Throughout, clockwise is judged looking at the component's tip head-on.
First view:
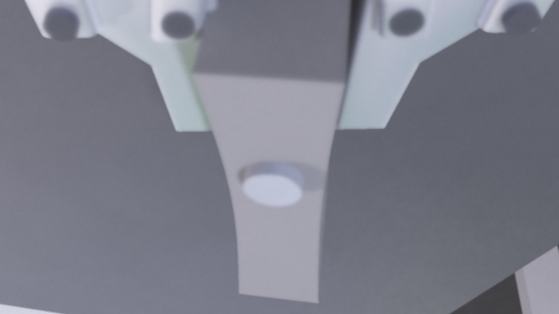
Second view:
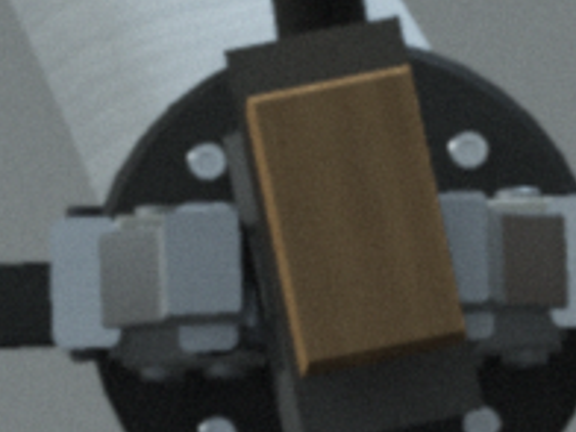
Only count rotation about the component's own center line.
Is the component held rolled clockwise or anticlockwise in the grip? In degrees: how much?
Anticlockwise, 9.5°
